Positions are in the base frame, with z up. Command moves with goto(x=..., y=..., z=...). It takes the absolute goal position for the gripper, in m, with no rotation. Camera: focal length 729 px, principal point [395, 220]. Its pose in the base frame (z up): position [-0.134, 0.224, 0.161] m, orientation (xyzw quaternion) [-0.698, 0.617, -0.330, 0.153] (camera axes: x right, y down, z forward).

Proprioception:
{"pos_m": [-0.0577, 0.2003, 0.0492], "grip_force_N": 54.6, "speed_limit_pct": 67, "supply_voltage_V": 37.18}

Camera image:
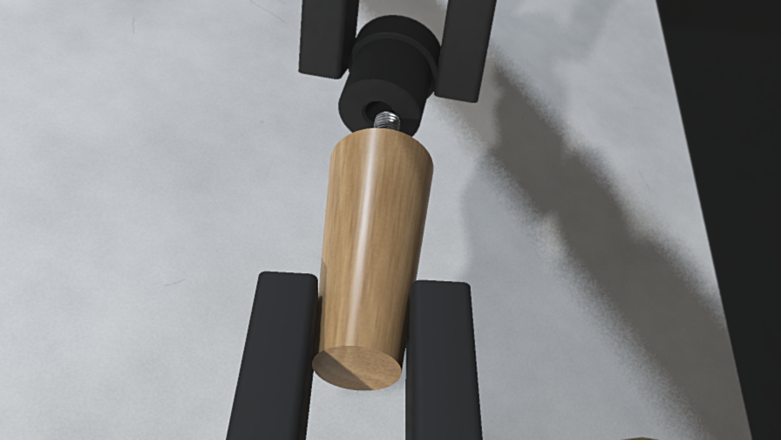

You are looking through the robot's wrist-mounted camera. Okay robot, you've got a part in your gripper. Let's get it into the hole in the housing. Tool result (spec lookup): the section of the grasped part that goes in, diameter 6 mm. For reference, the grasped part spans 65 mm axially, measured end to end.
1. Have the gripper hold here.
goto(x=-0.0577, y=0.2003, z=0.0492)
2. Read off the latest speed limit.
67%
